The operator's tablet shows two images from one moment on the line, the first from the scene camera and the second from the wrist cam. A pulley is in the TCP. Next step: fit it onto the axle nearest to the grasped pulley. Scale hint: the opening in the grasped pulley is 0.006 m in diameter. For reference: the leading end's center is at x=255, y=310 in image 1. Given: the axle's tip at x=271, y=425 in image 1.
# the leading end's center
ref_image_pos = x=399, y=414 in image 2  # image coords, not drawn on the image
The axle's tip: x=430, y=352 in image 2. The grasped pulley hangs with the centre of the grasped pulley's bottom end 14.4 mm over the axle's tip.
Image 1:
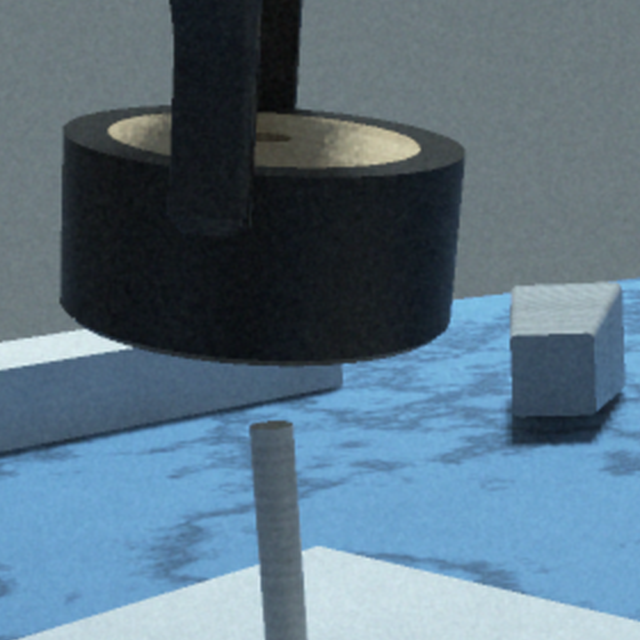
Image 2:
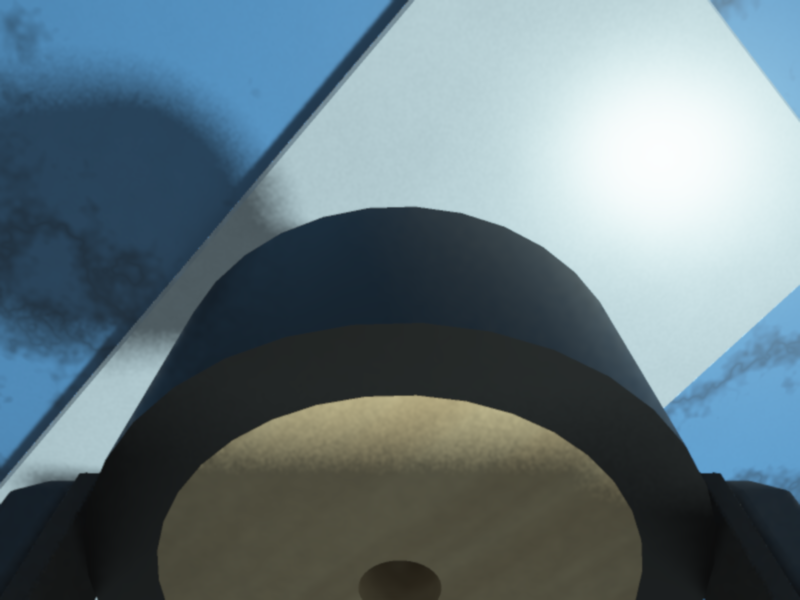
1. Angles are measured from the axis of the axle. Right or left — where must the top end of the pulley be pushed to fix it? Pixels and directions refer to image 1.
It must be pushed to the left.
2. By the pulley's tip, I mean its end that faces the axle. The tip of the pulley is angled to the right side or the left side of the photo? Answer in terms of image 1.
It is angled to the left side.
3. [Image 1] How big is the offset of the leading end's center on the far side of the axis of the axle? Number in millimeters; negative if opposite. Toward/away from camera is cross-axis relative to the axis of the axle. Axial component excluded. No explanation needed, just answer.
-5.4
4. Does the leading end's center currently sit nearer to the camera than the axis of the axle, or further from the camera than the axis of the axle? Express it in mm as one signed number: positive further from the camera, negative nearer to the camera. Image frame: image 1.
-5.4
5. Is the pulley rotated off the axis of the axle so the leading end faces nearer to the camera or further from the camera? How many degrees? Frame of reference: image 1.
Further, 7 degrees
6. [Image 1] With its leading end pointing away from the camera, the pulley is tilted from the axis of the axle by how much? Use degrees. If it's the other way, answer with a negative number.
7
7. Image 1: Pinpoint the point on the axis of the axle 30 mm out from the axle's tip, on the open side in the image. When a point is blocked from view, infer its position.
x=252, y=169
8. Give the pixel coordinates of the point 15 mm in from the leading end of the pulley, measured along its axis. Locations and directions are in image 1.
x=262, y=179
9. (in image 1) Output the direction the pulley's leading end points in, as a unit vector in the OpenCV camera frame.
[-0.06, 0.95, 0.32]
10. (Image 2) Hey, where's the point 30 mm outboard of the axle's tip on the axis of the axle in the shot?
x=492, y=516
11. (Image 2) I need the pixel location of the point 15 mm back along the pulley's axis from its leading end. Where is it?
x=399, y=535
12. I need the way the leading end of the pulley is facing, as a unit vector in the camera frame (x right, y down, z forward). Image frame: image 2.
[0.00, -0.47, 0.88]
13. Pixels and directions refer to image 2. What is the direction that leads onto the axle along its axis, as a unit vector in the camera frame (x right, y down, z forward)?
[-0.11, -0.34, 0.93]
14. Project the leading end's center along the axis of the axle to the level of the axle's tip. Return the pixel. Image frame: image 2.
x=386, y=353
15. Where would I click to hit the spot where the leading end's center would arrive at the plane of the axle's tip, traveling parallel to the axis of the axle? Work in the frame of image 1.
x=264, y=435
